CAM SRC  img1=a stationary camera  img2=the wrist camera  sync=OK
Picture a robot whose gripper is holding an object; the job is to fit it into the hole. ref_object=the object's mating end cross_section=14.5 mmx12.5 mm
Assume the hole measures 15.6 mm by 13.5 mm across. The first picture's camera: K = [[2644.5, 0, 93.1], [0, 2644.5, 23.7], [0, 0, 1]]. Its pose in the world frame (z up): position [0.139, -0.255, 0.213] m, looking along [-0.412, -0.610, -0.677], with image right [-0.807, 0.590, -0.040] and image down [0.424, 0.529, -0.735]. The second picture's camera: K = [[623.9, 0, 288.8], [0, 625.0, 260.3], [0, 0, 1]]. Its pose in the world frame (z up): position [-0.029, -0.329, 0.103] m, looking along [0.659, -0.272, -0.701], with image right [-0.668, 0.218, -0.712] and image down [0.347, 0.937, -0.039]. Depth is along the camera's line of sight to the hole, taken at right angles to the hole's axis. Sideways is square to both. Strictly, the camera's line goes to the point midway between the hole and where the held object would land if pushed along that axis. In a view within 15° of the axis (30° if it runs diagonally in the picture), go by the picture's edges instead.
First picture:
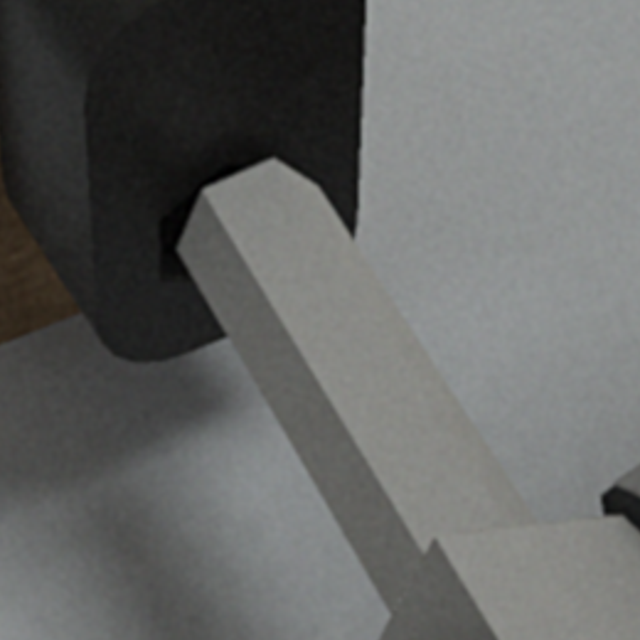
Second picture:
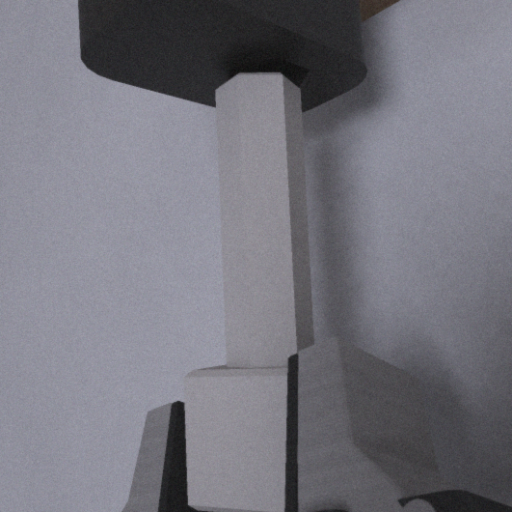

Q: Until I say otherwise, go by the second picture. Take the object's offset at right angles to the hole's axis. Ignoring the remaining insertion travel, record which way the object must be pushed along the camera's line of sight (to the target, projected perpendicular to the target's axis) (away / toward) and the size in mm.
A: Away, 2.8 mm
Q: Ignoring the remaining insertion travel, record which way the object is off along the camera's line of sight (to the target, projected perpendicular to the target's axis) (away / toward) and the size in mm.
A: Toward, 2.8 mm
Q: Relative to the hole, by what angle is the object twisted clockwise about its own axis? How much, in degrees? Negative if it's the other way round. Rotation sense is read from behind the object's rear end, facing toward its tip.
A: +21
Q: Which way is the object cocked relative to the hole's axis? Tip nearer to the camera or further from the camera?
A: Nearer
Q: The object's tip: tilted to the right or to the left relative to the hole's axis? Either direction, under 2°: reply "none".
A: Right
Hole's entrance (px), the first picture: (226, 225)
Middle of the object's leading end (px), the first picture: (245, 213)
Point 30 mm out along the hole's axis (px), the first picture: (391, 450)
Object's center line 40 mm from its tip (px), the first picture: (447, 539)
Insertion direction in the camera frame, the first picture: [-0.44, -0.60, 0.67]
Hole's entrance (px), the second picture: (267, 80)
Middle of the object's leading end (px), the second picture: (257, 86)
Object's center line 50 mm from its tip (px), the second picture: (272, 385)
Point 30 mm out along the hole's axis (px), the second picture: (283, 249)
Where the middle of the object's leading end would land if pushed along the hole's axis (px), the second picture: (256, 74)
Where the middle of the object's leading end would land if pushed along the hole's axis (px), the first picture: (234, 198)
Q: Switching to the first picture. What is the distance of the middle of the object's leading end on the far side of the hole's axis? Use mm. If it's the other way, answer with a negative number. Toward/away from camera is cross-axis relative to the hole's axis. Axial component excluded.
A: -2.6
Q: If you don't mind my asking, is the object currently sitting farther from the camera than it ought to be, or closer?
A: closer
